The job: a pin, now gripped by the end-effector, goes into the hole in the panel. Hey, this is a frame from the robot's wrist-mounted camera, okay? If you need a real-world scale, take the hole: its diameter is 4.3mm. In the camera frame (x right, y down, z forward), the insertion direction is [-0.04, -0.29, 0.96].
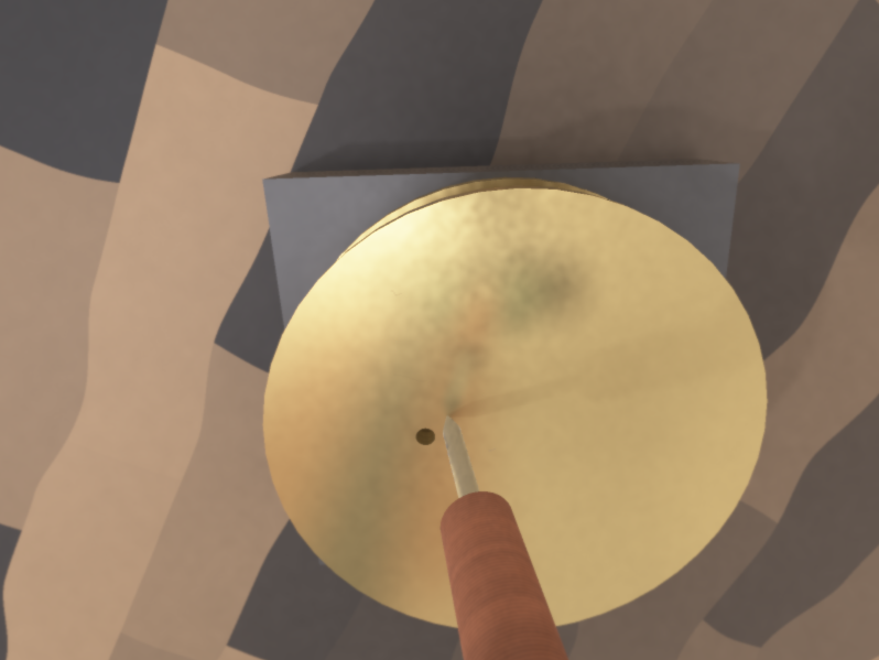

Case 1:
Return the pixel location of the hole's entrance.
[425, 436]
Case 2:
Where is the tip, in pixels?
[447, 416]
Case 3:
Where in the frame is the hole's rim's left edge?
[415, 436]
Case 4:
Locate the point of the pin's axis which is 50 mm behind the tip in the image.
[507, 633]
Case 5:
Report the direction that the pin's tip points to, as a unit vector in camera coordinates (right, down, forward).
[-0.19, -0.29, 0.94]
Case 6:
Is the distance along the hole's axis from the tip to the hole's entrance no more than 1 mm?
Yes
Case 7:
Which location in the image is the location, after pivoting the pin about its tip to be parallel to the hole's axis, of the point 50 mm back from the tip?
[444, 639]
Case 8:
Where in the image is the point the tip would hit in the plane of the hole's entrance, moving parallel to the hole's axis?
[447, 416]
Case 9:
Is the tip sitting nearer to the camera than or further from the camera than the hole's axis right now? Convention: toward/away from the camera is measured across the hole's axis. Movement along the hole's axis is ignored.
Nearer
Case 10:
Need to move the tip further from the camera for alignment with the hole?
Yes
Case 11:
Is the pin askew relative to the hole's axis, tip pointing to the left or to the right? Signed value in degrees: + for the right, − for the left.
-9
